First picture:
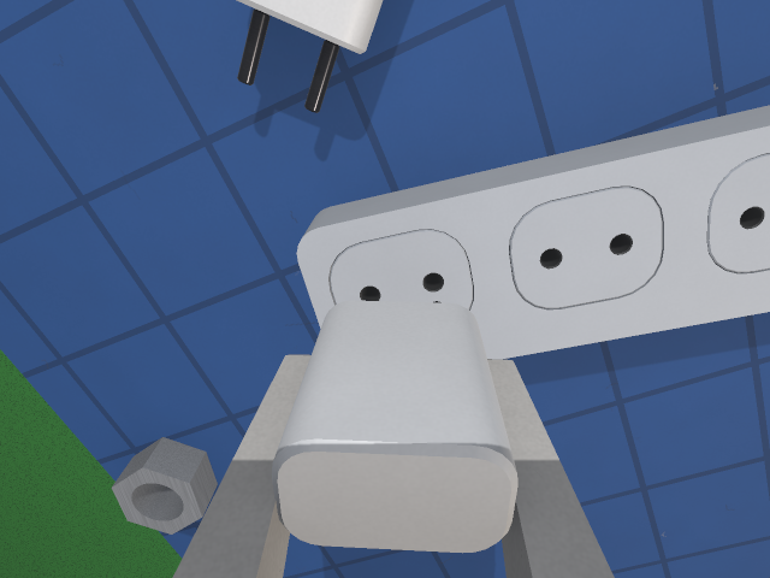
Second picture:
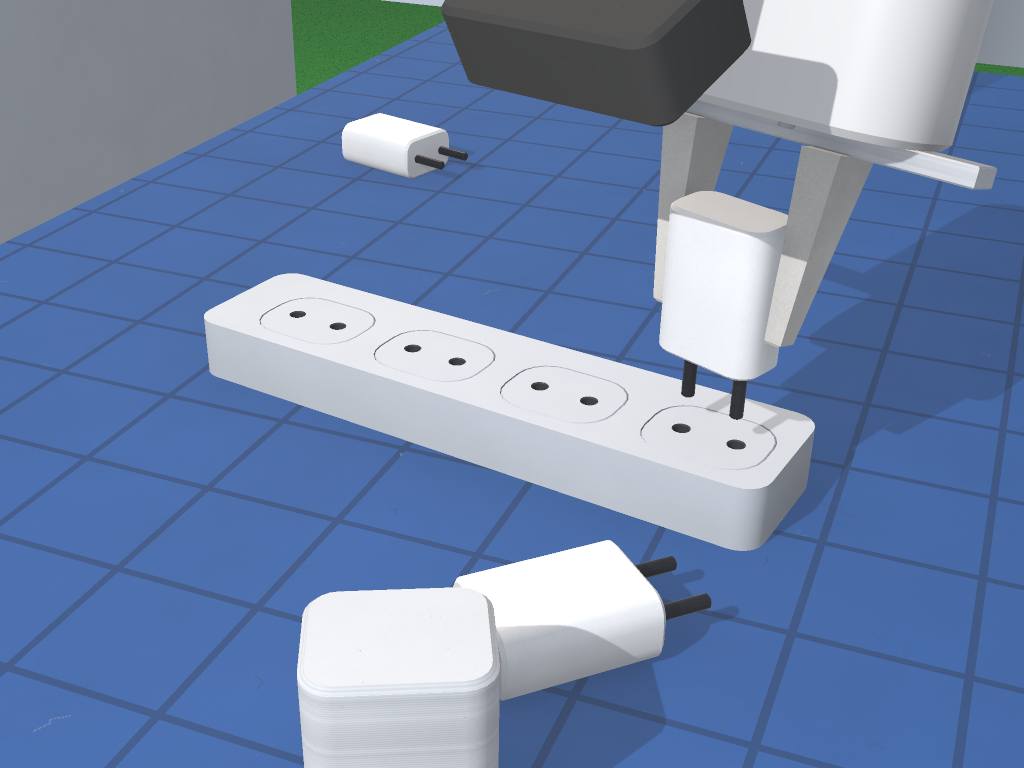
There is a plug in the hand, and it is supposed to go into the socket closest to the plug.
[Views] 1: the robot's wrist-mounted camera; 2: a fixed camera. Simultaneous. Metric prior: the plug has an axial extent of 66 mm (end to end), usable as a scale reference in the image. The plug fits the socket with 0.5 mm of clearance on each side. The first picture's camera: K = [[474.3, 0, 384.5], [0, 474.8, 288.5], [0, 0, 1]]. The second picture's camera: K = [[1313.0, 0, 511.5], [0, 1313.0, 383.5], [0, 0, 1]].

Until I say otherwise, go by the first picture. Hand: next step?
Roll the plug 13.8° counterclockwise, as seen from its back end. Then guide it straight in.

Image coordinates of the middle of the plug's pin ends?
(401,306)

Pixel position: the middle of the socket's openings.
(401,289)

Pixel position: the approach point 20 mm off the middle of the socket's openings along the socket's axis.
(400,321)

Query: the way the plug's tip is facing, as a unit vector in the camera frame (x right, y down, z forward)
[0.05, -0.41, 0.91]

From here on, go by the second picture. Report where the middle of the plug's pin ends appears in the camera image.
(711,405)

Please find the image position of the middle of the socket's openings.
(708,436)

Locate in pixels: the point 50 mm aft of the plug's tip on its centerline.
(727,259)

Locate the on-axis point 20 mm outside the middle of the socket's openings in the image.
(713,381)

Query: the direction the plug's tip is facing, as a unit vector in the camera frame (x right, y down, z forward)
[-0.02, 0.87, 0.48]

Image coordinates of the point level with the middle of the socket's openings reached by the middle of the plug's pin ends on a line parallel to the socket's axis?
(708,435)

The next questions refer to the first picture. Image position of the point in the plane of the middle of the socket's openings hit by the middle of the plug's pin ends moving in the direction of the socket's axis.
(402,289)
